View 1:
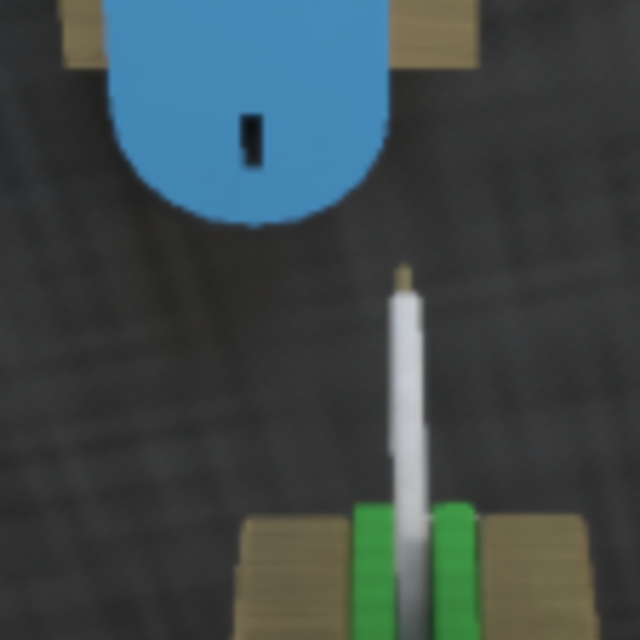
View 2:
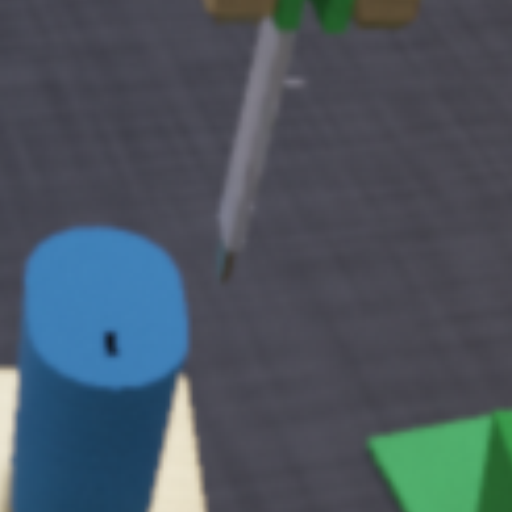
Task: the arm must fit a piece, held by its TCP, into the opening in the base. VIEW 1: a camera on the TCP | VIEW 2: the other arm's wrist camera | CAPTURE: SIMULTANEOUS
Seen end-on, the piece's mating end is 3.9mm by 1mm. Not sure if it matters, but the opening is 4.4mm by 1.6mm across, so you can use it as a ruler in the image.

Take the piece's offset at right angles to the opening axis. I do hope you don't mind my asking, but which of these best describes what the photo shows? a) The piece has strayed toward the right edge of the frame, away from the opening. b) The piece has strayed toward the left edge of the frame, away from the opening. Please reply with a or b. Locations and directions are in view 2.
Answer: a
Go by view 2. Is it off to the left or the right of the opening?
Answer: right
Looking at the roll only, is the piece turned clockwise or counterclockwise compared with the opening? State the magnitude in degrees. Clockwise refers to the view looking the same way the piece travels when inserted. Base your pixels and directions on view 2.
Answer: Unclear from this view: probably between 18° clockwise and 12° counterclockwise. I'd look again from closer, or from another side.
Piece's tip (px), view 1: [404, 275]
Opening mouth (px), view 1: [251, 141]
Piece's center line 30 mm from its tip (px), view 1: [410, 545]
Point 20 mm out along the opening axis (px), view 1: [241, 298]
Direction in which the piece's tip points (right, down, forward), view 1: [0.00, -0.66, 0.75]
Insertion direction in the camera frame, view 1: [0.01, -0.67, 0.74]
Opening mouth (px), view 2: [110, 344]
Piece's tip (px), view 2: [219, 279]
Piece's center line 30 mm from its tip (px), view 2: [271, 58]
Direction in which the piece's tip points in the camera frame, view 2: [-0.11, 0.64, 0.76]
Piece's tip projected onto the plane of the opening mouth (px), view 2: [201, 360]
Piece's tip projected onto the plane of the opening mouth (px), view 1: [403, 170]
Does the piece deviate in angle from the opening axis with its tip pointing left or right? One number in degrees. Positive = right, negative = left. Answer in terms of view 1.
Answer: 0
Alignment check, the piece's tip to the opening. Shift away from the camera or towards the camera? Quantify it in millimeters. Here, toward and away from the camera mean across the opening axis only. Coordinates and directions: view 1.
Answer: Towards, 2.0 mm
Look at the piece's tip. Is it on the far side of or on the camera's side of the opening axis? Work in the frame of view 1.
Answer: Far side
